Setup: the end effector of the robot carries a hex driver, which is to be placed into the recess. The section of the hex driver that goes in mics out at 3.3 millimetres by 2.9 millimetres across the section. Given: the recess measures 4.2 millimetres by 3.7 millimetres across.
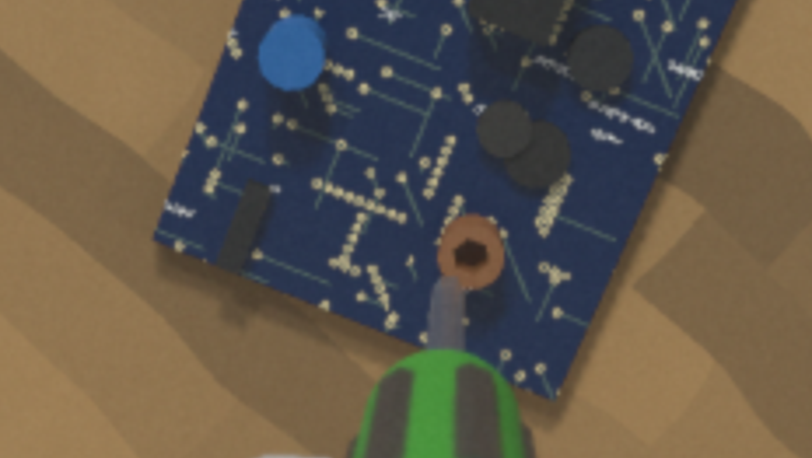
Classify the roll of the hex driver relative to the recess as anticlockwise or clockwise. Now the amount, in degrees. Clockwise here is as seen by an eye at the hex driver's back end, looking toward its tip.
Hard to tell from this view: somewhere between 9 degrees anticlockwise and 37 degrees anticlockwise. I'd look again from closer, or from another side.
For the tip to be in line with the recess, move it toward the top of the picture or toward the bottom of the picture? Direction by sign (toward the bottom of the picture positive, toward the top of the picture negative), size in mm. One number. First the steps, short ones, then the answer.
Tip at [447, 290], recess at [471, 257]
Gap along the axis ≈ 12.6 mm
Pushed straight in, it lands at [449, 261]
Its miss has a component of 5.1 px toward the bottom of the picture
Scale that way ≈ 8.95 px/mm
Offset = 5.1 / 8.95 = 0.6 mm
Final answer: -0.6
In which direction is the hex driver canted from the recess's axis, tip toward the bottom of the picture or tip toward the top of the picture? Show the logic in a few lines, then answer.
Tip at [447, 290]
50 mm back along its center line: [444, 367]
If it were straight, that would be at [437, 440]
The difference has a component of 71.6 px toward the top of the picture
At about 11.72 px/mm, that's 71.6 / 11.72 = 6.1 mm
Its back end leans asin(6.1 / 50) = 7° that way, so its tip points toward the bottom of the picture
Final answer: Down
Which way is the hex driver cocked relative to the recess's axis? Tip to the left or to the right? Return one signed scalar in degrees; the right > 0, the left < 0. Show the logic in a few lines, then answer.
Tip at [447, 290]
50 mm back along its center line: [444, 367]
If it were straight, that would be at [437, 440]
The difference has a component of 5.5 px to the right
At about 12.29 px/mm, that's 5.5 / 12.29 = 0.4 mm
Its back end leans asin(0.4 / 50) = 0° that way
Final answer: 0
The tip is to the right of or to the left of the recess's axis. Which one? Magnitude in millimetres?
2.3 mm left
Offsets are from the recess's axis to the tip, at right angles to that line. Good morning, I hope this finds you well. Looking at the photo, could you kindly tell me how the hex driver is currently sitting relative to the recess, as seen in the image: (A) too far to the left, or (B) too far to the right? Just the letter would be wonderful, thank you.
A
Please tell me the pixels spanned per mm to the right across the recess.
9.2
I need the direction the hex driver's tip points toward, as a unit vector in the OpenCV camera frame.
[0.05, -0.20, 0.98]
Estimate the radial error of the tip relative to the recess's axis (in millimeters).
2.4
